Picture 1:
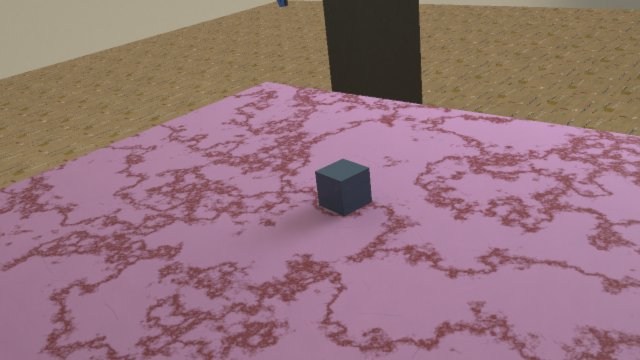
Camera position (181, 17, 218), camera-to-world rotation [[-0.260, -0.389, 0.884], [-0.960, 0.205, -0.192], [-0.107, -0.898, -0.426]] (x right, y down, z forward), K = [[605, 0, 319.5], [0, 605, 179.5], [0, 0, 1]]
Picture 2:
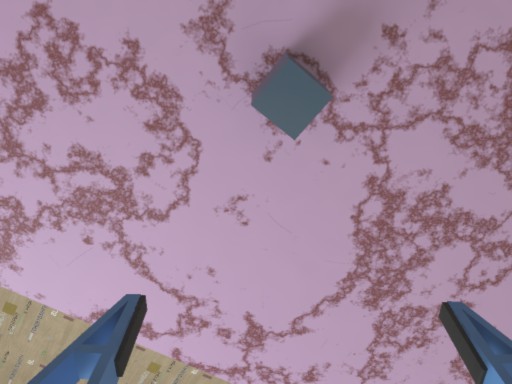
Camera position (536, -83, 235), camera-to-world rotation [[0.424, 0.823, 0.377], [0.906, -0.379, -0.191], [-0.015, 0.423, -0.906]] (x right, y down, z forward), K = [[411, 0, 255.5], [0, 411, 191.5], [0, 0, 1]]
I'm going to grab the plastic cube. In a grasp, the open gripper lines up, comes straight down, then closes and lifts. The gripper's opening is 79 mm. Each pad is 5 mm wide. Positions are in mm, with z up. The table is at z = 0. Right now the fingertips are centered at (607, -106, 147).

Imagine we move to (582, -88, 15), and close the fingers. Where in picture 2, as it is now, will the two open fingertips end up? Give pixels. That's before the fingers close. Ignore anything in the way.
(215, 90) and (364, 93)

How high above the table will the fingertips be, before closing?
15 mm

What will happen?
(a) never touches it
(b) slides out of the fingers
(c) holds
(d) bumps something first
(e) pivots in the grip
c
